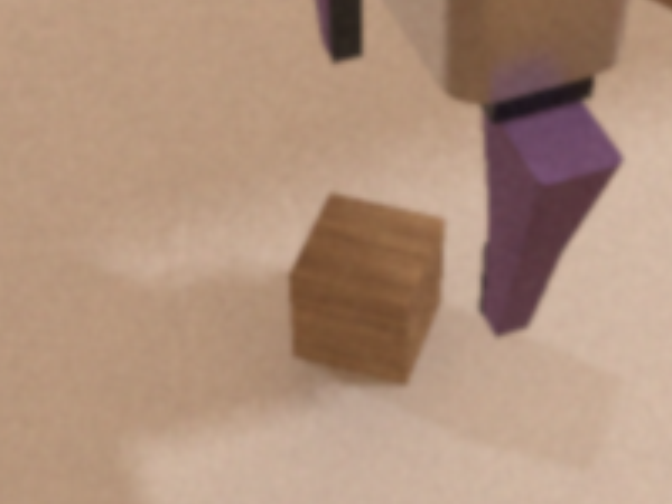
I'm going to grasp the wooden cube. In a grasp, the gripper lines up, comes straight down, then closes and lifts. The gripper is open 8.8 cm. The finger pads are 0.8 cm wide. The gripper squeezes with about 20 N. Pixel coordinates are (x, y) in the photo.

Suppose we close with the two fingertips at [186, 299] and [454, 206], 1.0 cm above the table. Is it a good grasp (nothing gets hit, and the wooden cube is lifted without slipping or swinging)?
No.
